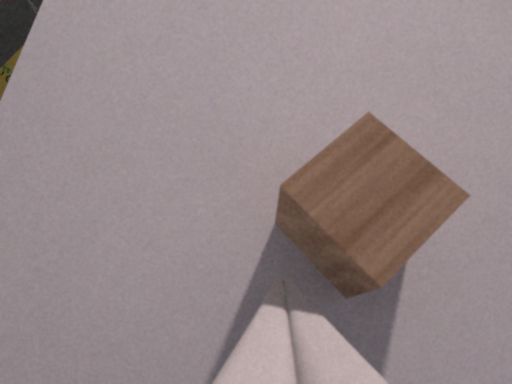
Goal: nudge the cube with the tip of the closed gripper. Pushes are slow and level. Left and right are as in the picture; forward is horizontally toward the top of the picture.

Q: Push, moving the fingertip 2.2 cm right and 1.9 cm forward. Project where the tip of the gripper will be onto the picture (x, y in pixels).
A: (330, 237)

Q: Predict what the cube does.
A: It slides along with almost no turn.

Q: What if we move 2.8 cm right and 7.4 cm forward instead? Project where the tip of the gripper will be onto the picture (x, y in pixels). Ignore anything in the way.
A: (334, 130)

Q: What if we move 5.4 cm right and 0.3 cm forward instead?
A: (410, 274)

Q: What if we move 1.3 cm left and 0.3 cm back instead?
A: (251, 287)
